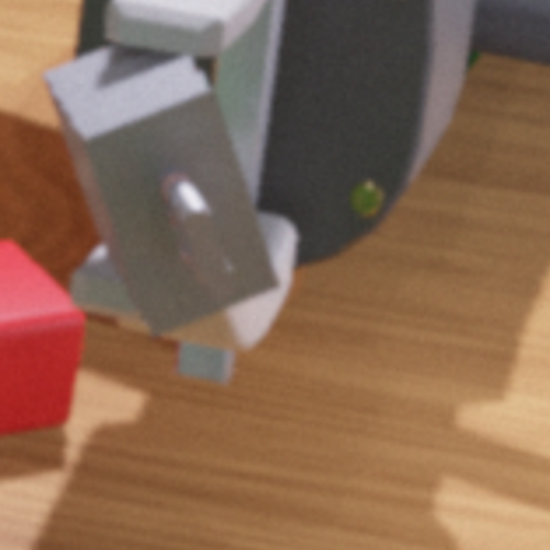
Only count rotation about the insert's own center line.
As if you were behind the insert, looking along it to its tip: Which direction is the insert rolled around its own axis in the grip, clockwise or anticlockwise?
Clockwise
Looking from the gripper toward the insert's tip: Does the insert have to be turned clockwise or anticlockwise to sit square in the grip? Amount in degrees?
27° anticlockwise
